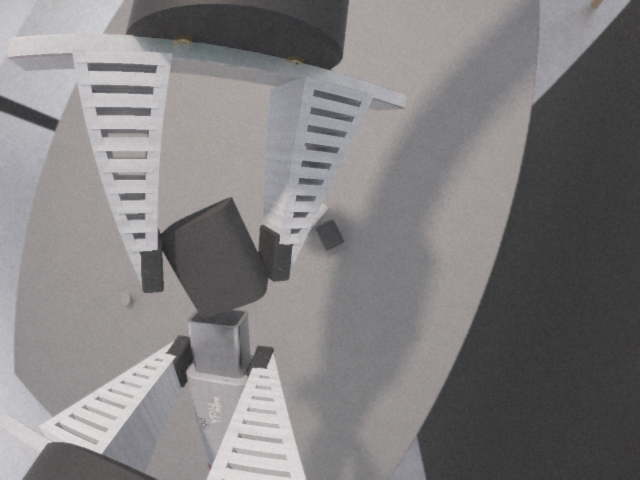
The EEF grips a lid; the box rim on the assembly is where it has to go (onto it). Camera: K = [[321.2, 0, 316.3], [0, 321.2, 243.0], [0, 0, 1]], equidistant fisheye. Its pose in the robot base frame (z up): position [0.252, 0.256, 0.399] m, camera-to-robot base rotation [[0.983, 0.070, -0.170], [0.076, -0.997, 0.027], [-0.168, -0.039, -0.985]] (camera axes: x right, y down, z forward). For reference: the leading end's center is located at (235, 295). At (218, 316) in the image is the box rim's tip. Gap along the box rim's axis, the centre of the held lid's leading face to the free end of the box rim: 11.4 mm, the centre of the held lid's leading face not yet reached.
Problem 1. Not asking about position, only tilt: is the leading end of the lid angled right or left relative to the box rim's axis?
Right
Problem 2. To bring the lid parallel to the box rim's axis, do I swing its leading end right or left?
Left
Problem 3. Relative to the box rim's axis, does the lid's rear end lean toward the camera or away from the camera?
Toward
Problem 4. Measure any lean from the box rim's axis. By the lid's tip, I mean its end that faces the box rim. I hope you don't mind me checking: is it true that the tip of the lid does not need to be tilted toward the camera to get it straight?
No
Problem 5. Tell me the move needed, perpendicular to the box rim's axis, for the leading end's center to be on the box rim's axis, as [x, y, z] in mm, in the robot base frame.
[-9.8, 1.0, -4.0]
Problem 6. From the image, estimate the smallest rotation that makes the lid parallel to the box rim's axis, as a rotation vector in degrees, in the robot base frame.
[-13, 5, -20]
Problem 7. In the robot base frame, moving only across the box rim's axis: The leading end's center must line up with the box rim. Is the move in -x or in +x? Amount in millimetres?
-x, 9.8 mm
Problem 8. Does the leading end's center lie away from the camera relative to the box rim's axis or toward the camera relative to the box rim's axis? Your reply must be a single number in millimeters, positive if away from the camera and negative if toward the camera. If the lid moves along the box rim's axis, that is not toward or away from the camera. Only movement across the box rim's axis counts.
-8.1
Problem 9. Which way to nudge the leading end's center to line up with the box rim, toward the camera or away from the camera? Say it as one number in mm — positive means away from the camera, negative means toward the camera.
+8.1
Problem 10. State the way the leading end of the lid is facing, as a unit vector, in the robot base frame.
[0.35, -0.82, -0.45]
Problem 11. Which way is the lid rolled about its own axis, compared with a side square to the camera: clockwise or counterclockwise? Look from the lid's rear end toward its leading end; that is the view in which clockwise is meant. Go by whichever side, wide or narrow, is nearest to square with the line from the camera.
Clockwise
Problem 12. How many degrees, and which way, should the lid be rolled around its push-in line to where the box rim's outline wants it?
6° clockwise.
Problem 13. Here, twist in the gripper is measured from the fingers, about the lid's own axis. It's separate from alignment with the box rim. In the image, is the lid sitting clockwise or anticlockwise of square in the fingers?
clockwise
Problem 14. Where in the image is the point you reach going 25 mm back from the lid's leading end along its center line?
(201, 230)
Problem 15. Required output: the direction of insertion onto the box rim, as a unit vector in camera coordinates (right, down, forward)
[-0.03, 0.97, 0.22]
